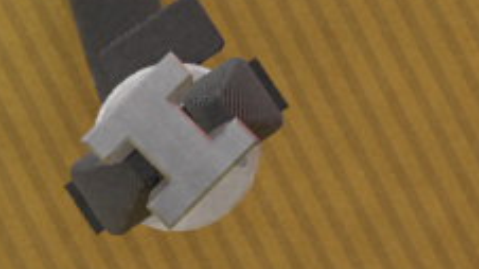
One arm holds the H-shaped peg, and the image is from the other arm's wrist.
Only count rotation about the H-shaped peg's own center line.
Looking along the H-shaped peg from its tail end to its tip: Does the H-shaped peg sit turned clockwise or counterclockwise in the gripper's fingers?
clockwise
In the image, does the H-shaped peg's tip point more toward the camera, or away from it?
toward
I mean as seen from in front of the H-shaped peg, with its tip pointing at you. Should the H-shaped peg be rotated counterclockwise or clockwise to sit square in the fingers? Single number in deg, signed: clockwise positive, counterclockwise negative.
11
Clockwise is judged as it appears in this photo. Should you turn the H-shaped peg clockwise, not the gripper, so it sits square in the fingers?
yes
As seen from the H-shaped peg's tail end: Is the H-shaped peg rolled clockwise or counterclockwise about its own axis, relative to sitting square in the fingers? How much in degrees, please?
clockwise, 11°
